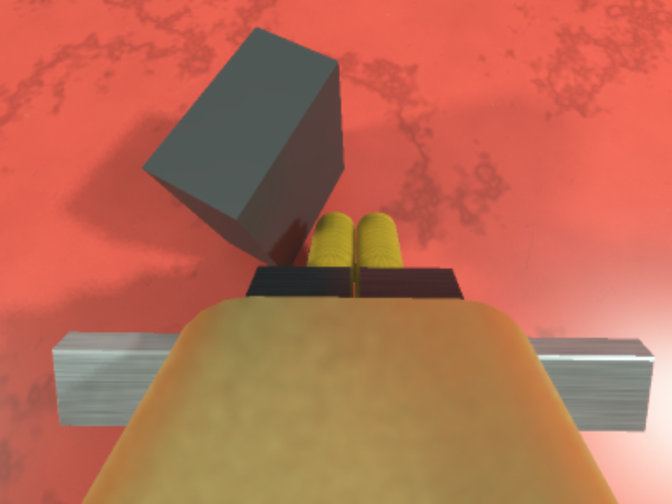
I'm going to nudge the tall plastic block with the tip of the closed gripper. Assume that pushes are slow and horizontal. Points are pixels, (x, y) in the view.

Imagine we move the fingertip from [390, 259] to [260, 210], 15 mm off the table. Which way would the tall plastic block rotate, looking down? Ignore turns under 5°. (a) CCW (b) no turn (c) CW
c
